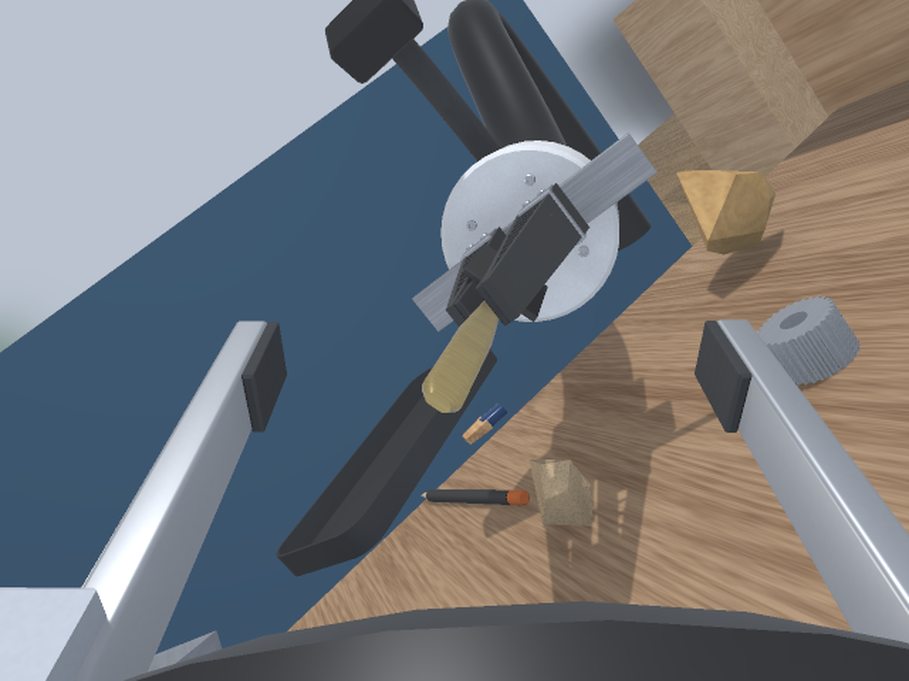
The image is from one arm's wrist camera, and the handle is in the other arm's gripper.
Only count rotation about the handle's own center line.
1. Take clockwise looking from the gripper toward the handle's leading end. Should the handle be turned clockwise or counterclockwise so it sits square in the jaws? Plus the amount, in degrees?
Counterclockwise, 18°
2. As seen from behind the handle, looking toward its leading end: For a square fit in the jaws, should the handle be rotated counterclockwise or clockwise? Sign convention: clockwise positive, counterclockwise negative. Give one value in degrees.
-18
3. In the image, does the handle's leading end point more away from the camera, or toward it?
Toward
